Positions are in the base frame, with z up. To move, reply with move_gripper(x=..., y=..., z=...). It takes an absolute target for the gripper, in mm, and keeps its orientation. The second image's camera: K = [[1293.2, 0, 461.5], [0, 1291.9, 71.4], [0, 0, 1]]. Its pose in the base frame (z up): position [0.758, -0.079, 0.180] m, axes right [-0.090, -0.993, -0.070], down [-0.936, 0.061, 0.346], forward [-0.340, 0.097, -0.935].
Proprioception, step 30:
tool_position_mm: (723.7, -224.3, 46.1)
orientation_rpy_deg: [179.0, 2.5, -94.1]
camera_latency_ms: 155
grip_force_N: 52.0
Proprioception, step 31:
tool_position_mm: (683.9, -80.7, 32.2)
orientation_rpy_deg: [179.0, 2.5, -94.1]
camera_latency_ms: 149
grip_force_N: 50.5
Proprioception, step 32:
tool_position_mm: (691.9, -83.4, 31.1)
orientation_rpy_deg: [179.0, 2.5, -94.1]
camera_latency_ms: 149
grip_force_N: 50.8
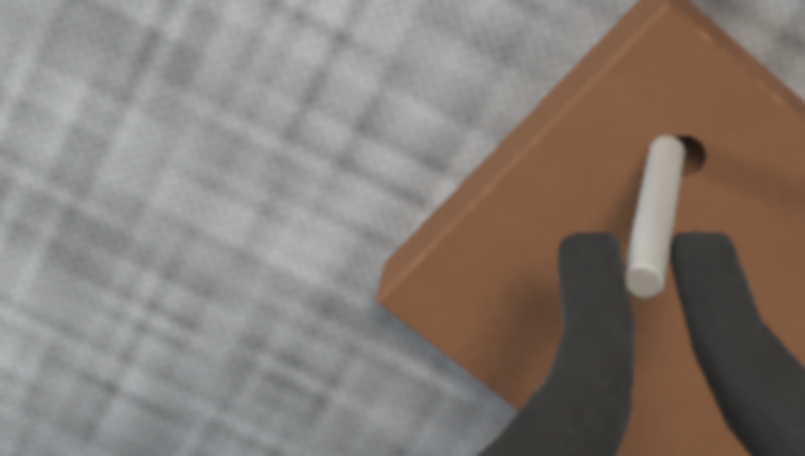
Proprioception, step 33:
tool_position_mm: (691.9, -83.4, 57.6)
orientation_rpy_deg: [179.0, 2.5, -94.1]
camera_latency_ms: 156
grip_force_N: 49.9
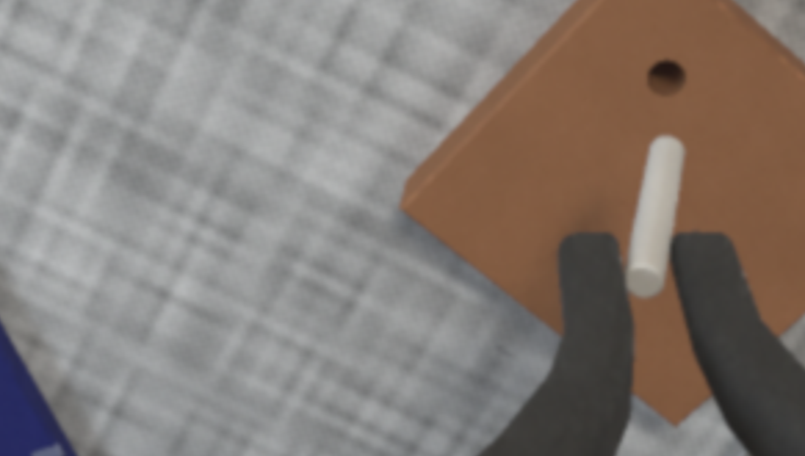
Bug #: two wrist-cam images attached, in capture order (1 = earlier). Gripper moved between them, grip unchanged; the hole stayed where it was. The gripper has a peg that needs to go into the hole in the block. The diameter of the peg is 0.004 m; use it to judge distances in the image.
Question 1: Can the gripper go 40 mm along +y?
move_gripper(x=691.9, y=-43.4, z=57.6)

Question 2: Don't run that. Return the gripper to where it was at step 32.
move_gripper(x=691.9, y=-83.4, z=31.1)
